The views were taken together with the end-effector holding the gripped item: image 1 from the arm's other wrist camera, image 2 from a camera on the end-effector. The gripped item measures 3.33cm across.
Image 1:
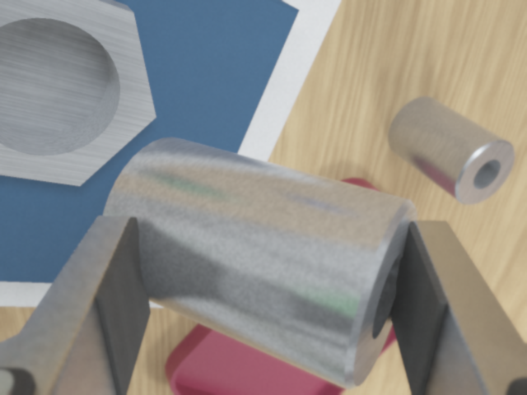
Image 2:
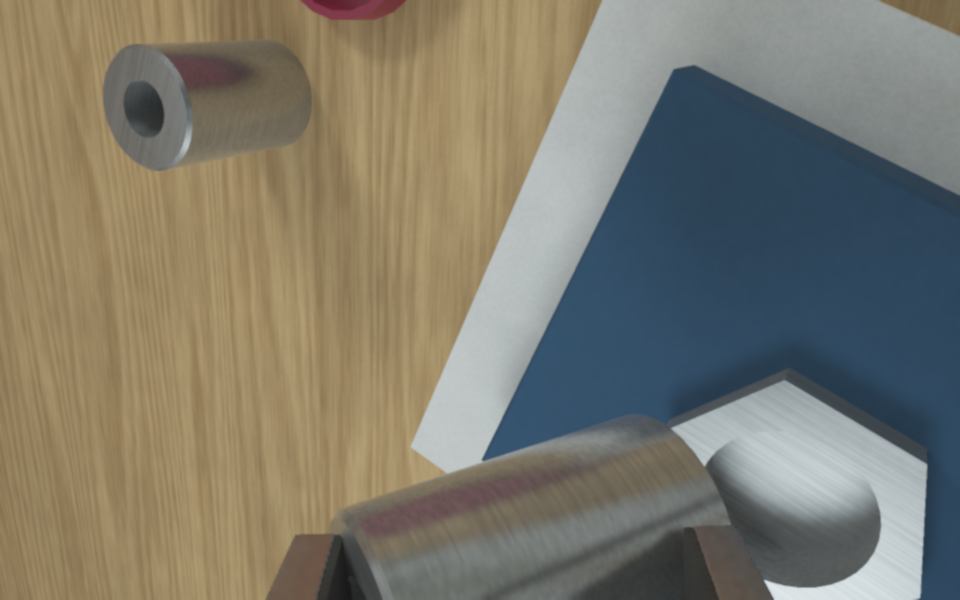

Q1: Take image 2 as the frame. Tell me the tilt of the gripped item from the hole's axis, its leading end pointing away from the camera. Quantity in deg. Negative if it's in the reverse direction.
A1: -13
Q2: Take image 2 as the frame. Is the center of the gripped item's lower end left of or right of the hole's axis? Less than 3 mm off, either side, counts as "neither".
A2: Left
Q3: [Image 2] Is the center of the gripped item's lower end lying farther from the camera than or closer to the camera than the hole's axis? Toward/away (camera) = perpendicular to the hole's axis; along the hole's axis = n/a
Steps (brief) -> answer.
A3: Image 2: leading end at (661, 516), hole at (784, 511)
Image 1: leading end at (159, 215), hole at (47, 91)
Let g be the gap along the axis, d the offset away from image 2's camera, and s the offset to the right in image 2
s ≈ -18.2 mm
In image 2 it looks 7.3 mm out along the axis: 0.52 g + 0.85 d + 0.09 s = 7.3
In image 1 it looks 29.1 mm out along the axis: 0.38 g - 0.88 d - 0.29 s = 29.1
Solving: g = 36.0 mm, d = -11.5 mm
Answer: Closer
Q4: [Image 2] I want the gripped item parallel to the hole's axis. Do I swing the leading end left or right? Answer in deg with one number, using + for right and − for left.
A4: -33
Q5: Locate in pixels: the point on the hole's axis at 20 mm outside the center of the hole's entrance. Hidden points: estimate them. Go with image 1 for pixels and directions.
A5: (59, 128)
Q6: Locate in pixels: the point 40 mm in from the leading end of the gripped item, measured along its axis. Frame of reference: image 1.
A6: (336, 277)
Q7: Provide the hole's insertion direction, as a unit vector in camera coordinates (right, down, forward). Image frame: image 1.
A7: [-0.43, -0.53, 0.73]
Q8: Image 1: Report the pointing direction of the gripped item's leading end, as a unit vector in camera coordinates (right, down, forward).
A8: [-0.87, -0.26, 0.42]
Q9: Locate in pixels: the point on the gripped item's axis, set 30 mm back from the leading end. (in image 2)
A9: (494, 582)
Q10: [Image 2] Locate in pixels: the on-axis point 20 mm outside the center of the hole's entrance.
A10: (766, 569)
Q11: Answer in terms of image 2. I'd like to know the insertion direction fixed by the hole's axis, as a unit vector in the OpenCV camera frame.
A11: [0.47, -0.29, 0.84]
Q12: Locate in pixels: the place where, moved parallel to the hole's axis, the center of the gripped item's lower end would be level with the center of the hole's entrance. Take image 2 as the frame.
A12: (712, 422)
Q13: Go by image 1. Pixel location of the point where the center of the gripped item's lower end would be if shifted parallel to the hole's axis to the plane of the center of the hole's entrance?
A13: (120, 139)
